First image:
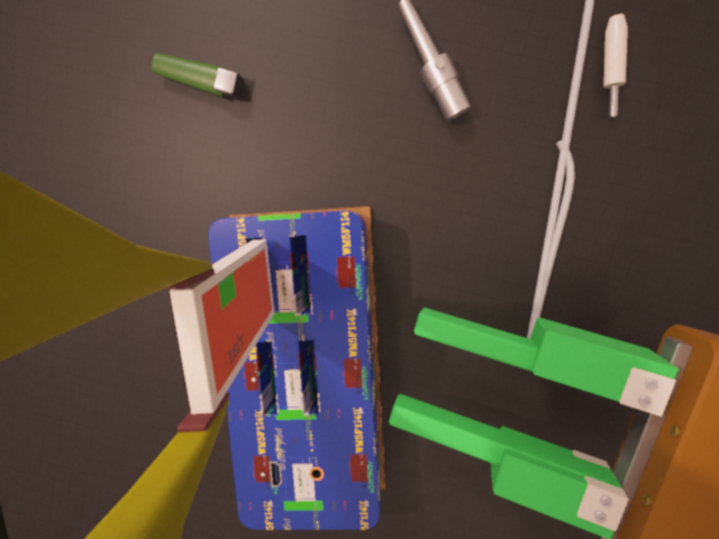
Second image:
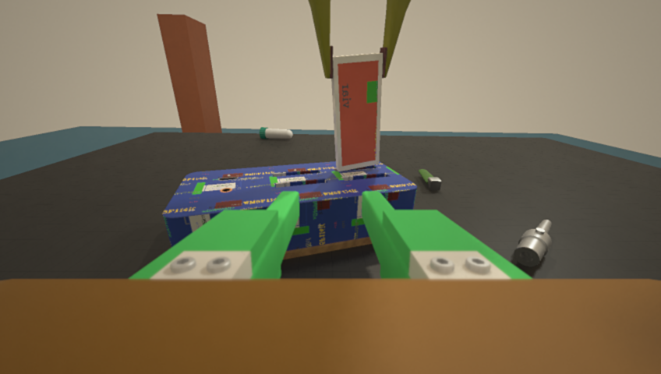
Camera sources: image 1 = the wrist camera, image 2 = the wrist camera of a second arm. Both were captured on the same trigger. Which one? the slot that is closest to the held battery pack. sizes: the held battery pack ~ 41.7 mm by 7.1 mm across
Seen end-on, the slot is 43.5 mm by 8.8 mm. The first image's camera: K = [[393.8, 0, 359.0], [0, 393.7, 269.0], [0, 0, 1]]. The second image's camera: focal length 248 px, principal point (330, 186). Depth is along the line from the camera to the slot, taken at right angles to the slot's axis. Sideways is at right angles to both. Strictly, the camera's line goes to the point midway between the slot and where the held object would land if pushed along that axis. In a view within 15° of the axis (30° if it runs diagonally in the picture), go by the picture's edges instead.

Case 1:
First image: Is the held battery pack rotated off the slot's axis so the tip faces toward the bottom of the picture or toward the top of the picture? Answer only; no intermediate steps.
up
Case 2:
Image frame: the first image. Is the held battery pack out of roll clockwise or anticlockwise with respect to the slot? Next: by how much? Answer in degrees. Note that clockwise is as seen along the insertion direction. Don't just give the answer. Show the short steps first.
Across its tip, its midline runs from (259, 240) to (268, 313)
Matched to the slot, that would run from (259, 240) to (268, 313)
So it's rolled about 0°
Answer: 0°
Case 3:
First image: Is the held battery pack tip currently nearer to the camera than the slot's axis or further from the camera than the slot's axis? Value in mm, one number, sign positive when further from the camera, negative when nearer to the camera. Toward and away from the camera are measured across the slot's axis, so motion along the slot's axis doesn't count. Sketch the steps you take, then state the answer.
The first image: tip at (264, 277), slot at (257, 277)
The second image: tip at (357, 166), slot at (355, 168)
Let g be the gap along the axis, d the offset away from the first image's camera, and s the offset downward in the first image
s ≈ 1.5 mm
In the first image it looks -3.1 mm out along the axis: 0.35 g + 0.94 d - 0.01 s = -3.1
In the second image it looks 1.5 mm out along the axis: 0.95 g + 0.23 d - 0.23 s = 1.5
Solving: g = 3.0 mm, d = -4.4 mm
Answer: -4.4
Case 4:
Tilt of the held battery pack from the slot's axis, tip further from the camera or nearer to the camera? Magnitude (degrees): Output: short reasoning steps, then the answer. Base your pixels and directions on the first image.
Tip at (264, 277)
50 mm back along its center line: (236, 306)
If it were straight, that would be at (227, 295)
The difference has a component of 2.9 px nearer to the camera
At about 2.25 px/mm, that's 2.9 / 2.25 = 1.3 mm
Its tail end leans asin(1.3 / 50) = 1° that way, so its tip points further from the camera
Answer: further, 1°
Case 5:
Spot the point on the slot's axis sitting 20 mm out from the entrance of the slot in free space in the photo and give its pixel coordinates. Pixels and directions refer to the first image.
(244, 283)
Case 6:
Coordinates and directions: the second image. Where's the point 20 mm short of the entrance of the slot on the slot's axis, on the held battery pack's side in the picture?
(356, 148)
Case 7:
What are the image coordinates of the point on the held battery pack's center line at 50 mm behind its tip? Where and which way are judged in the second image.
(357, 114)
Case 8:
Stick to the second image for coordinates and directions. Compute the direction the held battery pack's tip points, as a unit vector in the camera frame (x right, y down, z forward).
[0.06, 0.87, 0.48]
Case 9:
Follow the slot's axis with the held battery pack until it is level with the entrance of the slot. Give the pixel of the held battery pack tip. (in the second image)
(357, 169)
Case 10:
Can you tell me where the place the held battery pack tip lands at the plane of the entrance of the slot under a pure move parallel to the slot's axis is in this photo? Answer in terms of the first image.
(265, 276)
